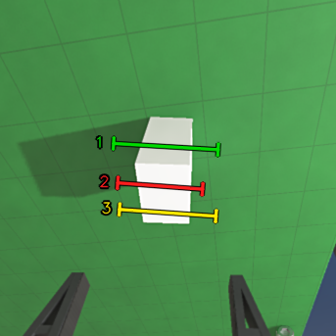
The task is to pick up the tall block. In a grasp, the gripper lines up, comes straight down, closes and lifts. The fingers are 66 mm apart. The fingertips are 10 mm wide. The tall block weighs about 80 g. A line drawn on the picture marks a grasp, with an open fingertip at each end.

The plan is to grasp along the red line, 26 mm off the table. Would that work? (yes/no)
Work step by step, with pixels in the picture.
Open fingertips: (117, 182) and (202, 189)
Way in: clear.
The fingers overlap it by 43 mm from their tips.
Width at the pads: 30 mm
Once gripped, the pads press on it head-on.
Weight: about 80 g
Center of mass: (169, 168), 20 mm horizontally from the middle of where it's gripped
The pads can hold that.
Answer: yes
